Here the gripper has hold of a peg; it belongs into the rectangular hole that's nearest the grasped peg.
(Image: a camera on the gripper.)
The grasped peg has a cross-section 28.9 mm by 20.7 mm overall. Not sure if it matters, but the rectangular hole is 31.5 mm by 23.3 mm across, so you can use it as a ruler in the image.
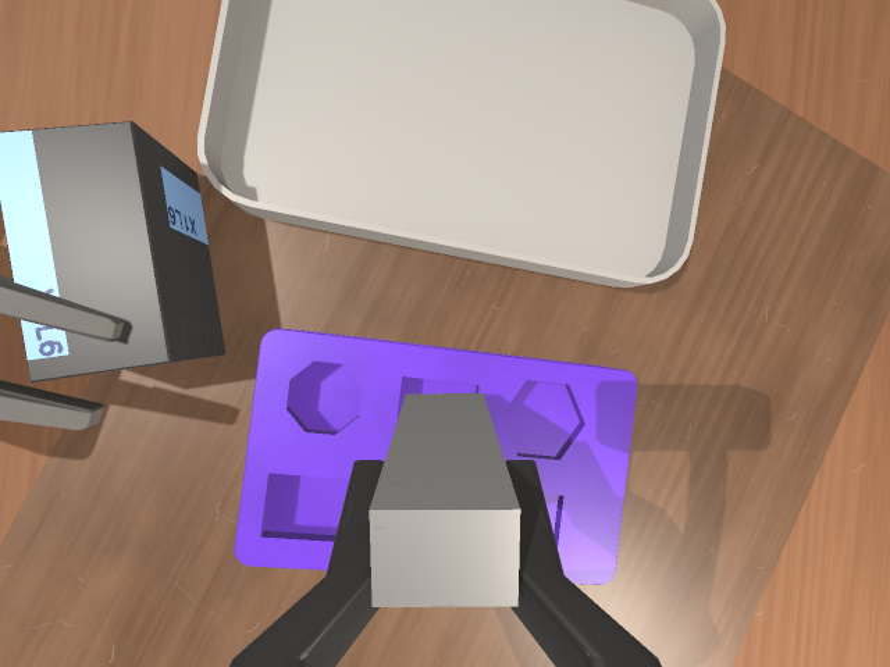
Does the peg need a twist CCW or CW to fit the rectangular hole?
It needs an 8° twist CW.
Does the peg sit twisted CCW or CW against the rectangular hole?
It sits twisted 8° CCW.
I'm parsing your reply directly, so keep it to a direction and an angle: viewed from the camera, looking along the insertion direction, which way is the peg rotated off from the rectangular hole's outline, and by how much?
counterclockwise 8°
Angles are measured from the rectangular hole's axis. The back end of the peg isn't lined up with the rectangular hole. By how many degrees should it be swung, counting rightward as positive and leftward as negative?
+7°
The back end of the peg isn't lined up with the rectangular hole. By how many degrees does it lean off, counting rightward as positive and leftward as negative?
-7°
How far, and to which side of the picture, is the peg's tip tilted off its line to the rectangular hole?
7° to the right
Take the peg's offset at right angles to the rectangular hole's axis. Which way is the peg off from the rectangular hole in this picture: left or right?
right
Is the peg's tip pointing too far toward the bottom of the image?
No
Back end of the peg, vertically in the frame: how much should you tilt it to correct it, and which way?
8°, up
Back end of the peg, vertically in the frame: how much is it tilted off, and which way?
8°, down
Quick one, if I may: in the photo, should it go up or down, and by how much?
Up, 2 mm
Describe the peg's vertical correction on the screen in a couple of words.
Move it up
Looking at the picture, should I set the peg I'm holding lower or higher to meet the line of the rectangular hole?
higher
